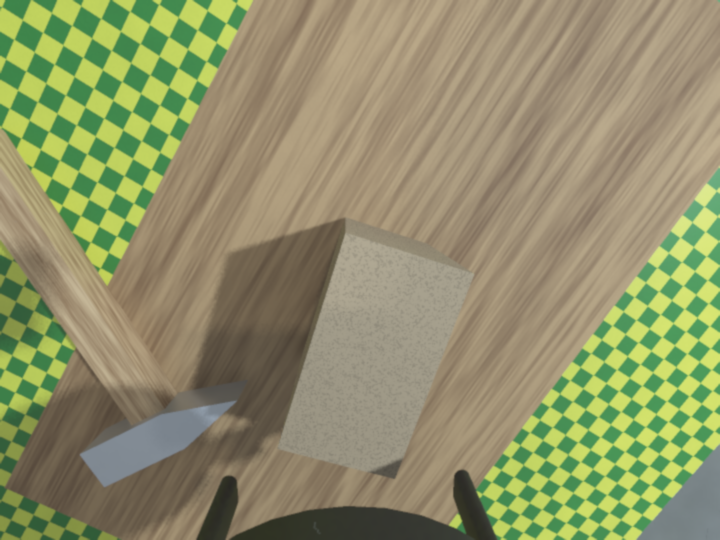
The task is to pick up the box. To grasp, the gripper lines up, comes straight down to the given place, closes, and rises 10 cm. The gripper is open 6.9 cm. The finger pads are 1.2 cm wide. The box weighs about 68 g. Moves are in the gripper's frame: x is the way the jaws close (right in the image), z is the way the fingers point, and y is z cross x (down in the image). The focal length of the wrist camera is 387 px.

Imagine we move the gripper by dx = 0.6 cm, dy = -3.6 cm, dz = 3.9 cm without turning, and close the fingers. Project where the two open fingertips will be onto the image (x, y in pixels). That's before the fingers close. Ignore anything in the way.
(275, 338) and (446, 336)

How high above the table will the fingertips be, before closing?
5.1 cm

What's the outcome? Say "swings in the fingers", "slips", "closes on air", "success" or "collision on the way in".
success
